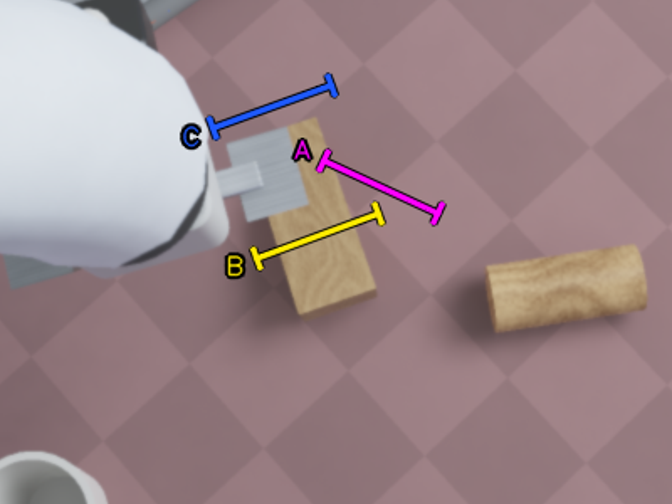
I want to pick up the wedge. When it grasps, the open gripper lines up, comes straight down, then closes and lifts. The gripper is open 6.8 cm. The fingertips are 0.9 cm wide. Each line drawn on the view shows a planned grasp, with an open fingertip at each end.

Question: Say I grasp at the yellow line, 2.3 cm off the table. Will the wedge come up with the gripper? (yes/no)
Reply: yes
